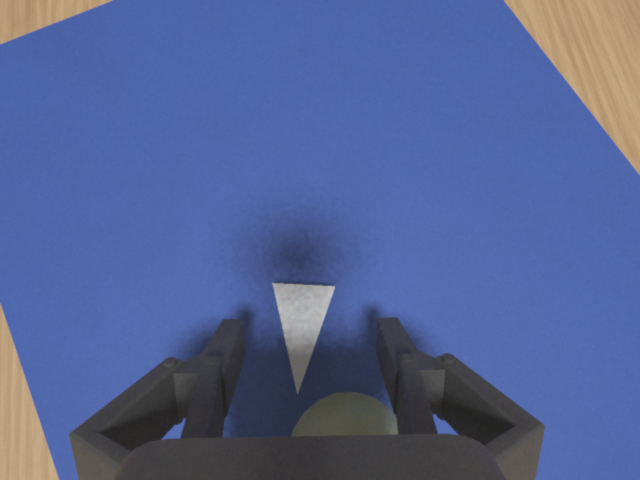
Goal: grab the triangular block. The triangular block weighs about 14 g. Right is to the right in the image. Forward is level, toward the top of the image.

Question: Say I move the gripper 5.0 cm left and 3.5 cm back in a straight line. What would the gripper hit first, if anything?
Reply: Nothing
